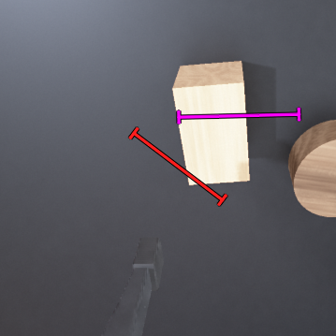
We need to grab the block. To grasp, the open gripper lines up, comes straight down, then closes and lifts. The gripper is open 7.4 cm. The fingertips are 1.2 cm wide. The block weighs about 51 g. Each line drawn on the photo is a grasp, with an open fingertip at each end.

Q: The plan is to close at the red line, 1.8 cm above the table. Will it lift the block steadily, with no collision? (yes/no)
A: no
